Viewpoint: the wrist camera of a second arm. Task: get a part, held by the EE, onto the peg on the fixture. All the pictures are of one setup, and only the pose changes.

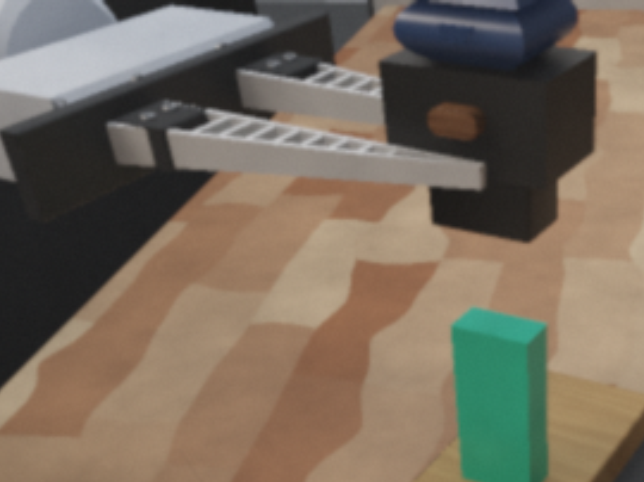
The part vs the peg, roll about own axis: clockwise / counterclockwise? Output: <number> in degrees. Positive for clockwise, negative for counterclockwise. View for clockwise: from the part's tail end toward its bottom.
0
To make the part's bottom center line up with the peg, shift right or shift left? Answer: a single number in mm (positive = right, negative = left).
0.0
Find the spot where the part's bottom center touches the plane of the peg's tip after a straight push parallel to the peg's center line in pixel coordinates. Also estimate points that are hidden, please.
[498, 324]

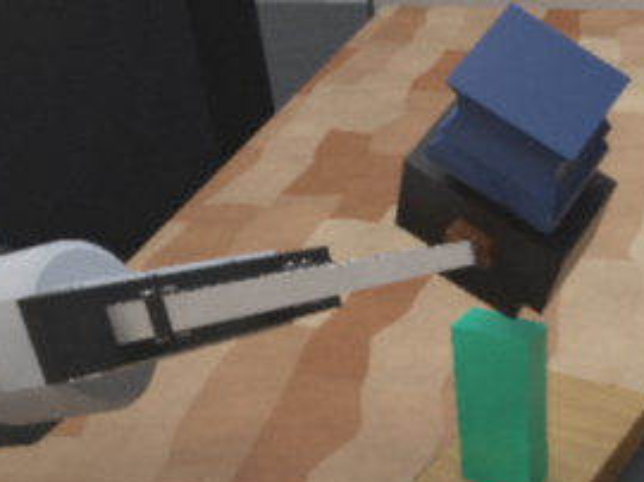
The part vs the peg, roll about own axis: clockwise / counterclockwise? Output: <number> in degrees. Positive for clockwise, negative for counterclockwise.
-1
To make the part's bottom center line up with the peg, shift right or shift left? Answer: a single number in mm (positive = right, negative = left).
3.5
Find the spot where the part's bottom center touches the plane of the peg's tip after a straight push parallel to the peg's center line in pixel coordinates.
[486, 321]

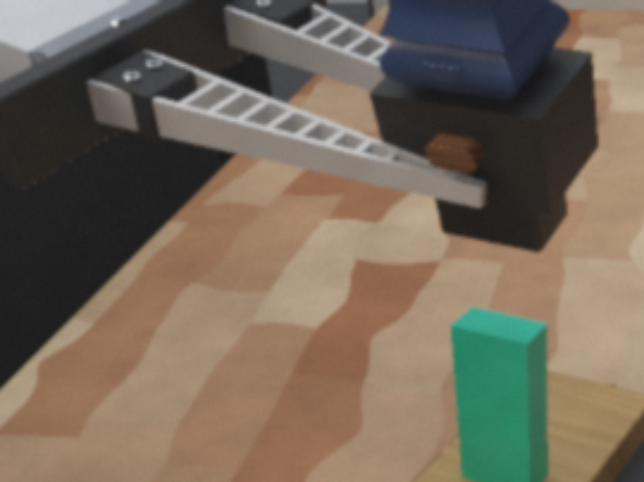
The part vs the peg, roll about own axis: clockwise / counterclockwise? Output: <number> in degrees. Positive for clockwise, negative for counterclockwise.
0
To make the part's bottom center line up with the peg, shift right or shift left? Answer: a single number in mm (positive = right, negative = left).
-2.6
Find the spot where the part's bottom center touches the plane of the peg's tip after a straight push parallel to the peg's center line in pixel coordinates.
[508, 326]
